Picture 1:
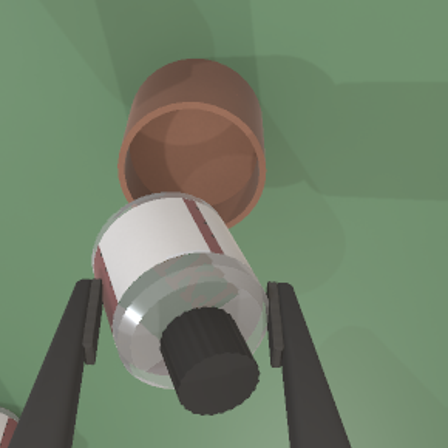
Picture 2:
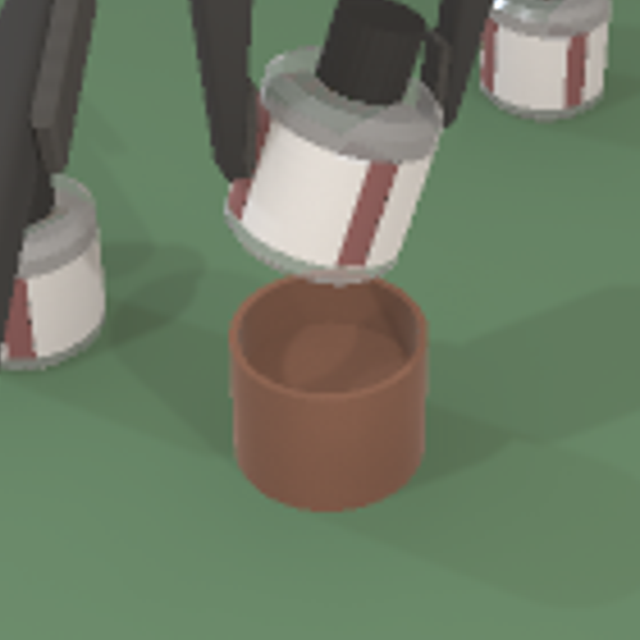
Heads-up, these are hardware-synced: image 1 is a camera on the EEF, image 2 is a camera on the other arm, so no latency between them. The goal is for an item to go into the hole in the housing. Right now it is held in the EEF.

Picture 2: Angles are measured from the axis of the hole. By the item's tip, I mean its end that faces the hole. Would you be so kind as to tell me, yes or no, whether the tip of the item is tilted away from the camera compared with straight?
No
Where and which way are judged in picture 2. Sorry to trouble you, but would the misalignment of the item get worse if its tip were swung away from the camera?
No
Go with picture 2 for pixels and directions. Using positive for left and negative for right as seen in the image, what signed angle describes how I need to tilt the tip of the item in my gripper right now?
-17°
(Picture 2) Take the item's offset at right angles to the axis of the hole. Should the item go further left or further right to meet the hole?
right
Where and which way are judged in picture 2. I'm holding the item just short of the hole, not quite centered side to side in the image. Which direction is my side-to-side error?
Leftward.
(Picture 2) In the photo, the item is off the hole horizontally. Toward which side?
The left side
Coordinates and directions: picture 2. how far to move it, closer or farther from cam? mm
farther, 6.3 mm
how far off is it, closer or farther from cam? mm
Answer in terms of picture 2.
closer, 6.3 mm
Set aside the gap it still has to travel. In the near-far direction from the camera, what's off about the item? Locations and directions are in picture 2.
It's too near the camera.
